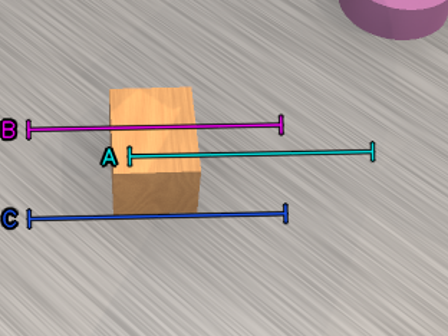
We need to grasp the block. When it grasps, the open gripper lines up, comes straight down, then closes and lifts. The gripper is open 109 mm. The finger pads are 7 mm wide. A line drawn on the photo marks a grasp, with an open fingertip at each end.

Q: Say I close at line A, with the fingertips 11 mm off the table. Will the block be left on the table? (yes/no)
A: yes
